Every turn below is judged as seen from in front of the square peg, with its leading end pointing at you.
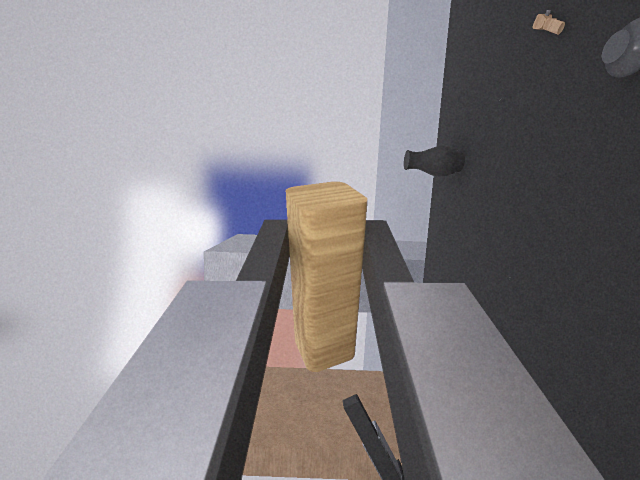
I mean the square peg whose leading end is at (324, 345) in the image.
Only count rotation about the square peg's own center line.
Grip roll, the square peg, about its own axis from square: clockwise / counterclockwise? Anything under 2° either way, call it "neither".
clockwise

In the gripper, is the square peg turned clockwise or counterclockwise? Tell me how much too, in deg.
23° clockwise
